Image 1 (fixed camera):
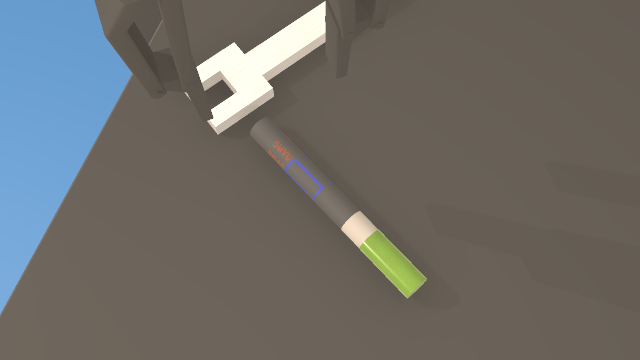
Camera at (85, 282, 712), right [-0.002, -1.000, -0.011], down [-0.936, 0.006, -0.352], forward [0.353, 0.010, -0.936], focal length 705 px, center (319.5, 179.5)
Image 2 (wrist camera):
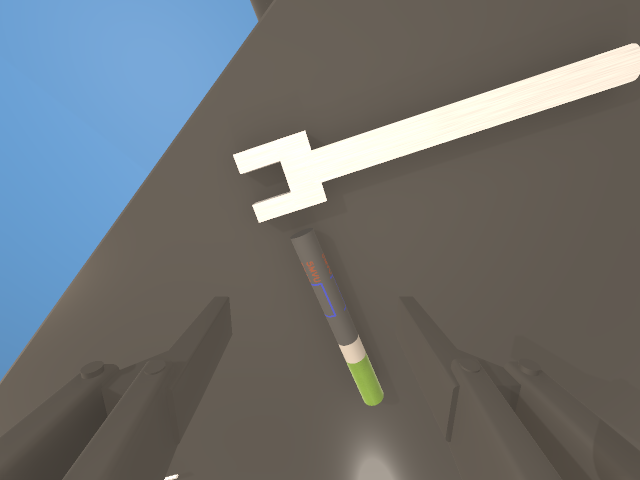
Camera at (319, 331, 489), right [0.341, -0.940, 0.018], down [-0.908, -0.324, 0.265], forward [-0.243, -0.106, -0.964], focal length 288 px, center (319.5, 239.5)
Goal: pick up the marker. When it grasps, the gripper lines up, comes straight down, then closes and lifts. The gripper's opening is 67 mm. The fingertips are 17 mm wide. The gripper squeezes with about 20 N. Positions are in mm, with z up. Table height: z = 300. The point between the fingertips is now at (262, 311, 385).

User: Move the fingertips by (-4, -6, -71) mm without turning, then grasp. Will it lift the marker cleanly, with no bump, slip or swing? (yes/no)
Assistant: no
